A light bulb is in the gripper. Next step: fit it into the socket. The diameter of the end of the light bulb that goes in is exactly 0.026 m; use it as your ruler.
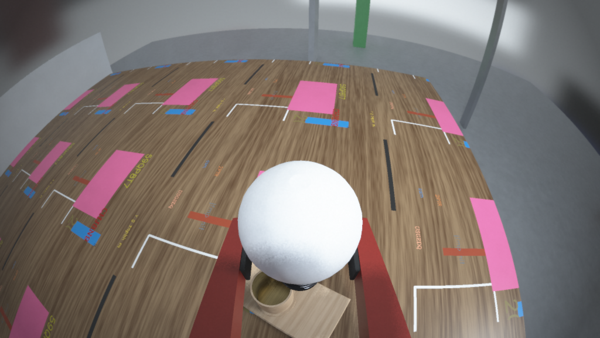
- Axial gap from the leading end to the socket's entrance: 25 mm
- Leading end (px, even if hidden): (300, 271)
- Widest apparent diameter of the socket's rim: 39 px
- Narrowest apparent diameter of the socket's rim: 36 px
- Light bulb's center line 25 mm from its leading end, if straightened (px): (300, 254)
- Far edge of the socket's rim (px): (268, 269)
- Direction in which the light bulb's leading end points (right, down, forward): [0.00, 0.71, 0.70]
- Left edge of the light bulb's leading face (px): (280, 275)
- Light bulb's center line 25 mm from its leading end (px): (300, 254)
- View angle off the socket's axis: 18 degrees
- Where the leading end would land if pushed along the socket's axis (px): (300, 283)
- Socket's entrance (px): (271, 286)
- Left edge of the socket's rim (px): (252, 289)
